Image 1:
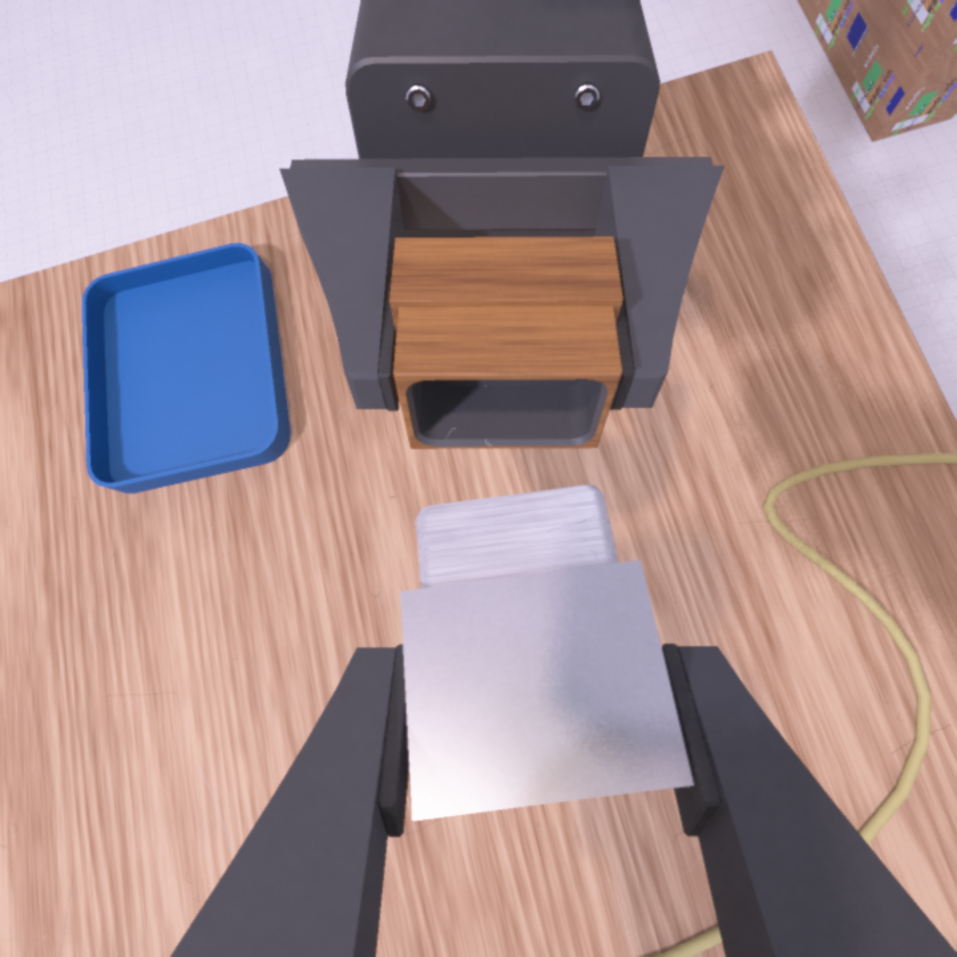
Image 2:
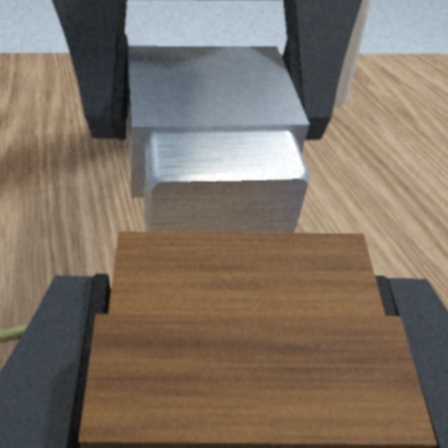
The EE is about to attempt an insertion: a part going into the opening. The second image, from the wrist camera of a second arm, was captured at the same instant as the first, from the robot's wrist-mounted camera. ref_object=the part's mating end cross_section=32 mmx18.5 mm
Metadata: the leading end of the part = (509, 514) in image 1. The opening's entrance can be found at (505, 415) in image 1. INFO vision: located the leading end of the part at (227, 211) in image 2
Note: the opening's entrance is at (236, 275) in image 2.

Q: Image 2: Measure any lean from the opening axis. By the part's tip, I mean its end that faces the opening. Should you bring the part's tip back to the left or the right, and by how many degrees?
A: The left, 6.6°
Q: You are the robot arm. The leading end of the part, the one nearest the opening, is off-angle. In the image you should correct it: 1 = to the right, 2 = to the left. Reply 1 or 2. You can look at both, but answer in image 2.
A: 2
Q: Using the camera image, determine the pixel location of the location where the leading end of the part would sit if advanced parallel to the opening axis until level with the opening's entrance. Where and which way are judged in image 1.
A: (507, 429)
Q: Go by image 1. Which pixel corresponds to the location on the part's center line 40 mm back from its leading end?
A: (545, 760)
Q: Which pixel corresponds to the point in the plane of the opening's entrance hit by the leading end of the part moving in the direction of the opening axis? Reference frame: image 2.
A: (231, 291)
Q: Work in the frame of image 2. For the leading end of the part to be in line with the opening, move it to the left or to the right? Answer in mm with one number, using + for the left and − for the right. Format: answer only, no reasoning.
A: -0.9
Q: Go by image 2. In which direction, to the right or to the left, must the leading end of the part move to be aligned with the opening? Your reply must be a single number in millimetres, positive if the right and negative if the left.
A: 0.9
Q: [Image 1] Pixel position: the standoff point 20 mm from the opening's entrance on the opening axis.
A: (507, 514)
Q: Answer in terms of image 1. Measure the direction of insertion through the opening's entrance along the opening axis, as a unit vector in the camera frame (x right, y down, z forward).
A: [0.00, -0.88, 0.47]
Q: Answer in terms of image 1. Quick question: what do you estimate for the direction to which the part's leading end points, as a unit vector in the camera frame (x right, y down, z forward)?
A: [-0.11, -0.90, 0.42]
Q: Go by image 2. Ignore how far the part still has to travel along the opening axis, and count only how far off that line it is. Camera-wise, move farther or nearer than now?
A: Nearer
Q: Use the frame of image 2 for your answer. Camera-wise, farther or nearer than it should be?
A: Farther
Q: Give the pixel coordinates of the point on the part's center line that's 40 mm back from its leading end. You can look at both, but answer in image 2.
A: (202, 91)
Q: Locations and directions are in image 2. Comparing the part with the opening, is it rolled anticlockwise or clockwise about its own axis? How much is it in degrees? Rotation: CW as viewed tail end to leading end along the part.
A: anticlockwise, 3.9°
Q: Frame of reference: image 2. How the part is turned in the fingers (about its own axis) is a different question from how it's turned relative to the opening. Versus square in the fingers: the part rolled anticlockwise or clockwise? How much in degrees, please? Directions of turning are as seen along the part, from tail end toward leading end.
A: anticlockwise, 3.8°
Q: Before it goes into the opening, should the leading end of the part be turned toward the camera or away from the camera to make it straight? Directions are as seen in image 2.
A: away
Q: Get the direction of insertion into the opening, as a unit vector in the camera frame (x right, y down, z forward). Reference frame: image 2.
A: [-0.01, 0.67, -0.74]
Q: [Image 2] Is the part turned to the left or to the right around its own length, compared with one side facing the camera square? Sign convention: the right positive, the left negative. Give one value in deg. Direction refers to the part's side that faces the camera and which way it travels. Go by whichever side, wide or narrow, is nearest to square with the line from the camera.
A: 14.2
